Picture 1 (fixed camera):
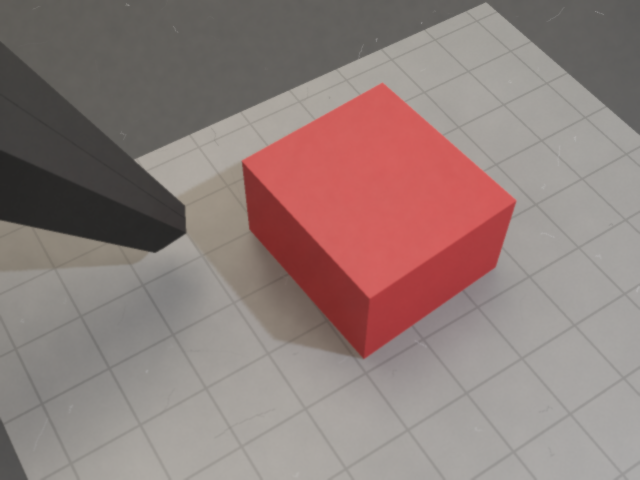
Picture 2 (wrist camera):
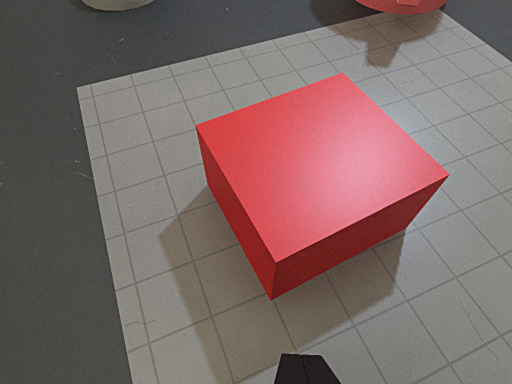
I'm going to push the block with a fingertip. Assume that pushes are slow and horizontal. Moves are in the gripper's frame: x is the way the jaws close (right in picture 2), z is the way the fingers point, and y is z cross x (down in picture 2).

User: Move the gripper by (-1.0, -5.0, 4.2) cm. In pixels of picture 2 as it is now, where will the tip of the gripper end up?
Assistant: (270, 190)

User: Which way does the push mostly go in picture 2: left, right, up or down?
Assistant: up

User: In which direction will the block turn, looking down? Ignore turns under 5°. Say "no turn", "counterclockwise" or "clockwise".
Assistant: clockwise

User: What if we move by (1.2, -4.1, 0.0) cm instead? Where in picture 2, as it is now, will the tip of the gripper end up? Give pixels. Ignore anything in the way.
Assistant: (349, 241)

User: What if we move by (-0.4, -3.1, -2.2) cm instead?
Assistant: (298, 311)
